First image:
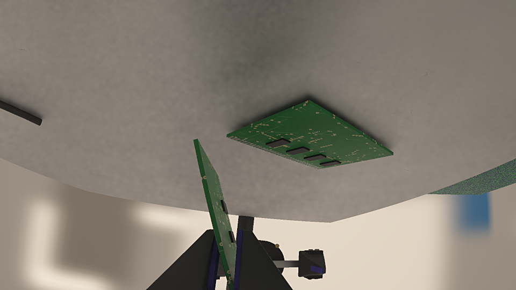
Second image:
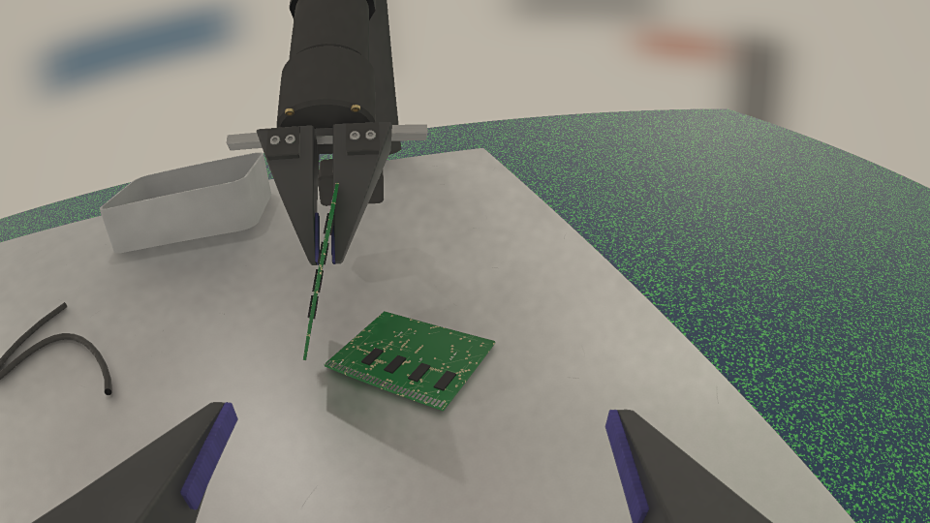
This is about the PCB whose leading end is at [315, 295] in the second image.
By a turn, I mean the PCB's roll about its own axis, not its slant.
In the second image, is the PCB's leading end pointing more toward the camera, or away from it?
Toward
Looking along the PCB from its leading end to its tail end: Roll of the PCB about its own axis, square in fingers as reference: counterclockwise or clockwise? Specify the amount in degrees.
Clockwise, 16 deg
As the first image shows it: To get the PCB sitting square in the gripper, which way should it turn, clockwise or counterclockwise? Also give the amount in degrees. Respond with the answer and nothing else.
Clockwise, 16 deg
